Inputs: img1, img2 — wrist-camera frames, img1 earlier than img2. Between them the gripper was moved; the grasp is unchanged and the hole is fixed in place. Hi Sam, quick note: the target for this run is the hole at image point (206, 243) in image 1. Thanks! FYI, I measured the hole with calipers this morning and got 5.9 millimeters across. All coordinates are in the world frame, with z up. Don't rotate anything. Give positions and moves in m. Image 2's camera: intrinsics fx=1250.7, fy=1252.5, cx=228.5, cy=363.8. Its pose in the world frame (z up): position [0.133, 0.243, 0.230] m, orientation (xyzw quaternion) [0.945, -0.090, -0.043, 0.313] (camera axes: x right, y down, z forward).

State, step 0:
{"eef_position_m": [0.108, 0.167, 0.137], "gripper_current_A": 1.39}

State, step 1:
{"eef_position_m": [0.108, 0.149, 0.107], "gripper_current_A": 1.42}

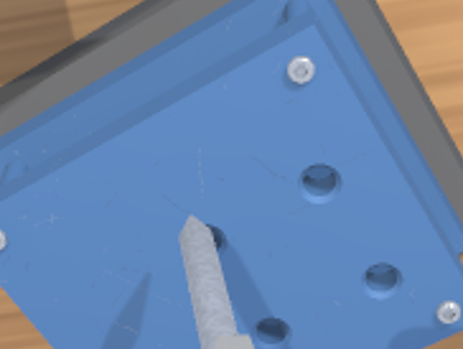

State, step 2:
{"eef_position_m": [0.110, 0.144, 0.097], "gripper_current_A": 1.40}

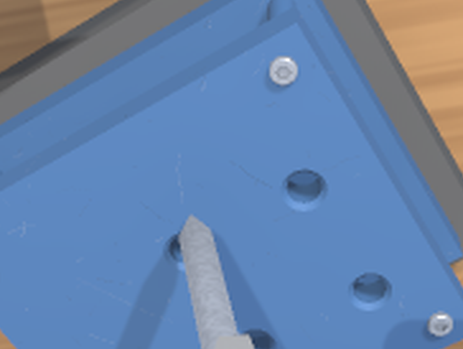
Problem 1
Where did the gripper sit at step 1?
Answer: [0.108, 0.149, 0.107]
